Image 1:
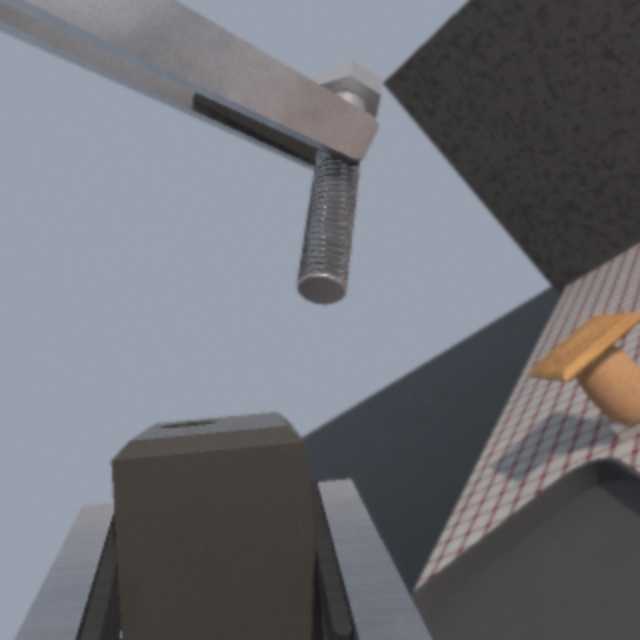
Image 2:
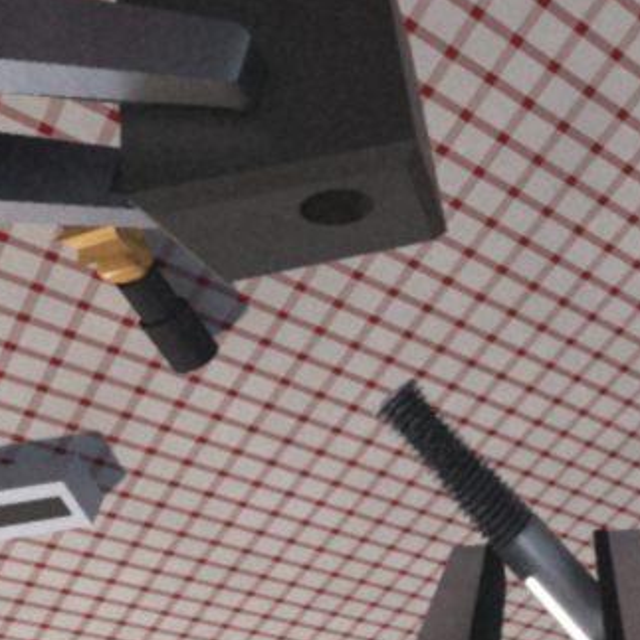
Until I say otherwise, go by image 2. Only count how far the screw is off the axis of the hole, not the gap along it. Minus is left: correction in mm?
-3.4 mm
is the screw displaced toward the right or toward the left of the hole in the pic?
toward the right
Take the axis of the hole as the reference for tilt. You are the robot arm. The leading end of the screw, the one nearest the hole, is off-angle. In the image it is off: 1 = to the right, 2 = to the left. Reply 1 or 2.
2
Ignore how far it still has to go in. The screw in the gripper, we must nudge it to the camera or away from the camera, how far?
To the camera, 21.7 mm.
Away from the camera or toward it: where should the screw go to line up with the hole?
Toward it
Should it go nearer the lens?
Yes
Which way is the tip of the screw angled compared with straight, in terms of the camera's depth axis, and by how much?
Toward the camera, 10°
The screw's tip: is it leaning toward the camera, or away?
toward
